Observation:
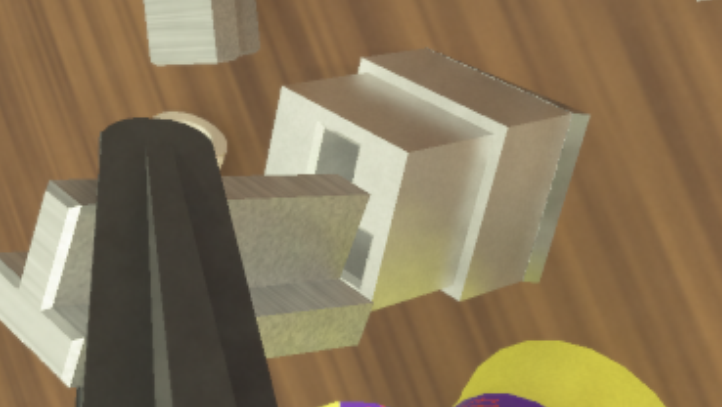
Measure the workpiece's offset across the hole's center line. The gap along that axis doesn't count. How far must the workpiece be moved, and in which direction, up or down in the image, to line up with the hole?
7.7 mm up

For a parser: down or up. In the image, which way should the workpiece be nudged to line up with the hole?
up

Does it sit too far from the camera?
No.

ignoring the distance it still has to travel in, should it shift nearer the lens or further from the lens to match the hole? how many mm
further from the lens, 22.8 mm

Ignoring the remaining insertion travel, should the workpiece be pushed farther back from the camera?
Yes.

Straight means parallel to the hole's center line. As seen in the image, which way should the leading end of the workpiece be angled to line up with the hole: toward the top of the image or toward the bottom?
top

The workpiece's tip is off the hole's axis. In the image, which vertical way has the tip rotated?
Down

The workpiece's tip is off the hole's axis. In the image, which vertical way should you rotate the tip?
Up

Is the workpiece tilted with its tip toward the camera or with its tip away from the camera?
It's tilted 5.1° with its tip away from the camera.
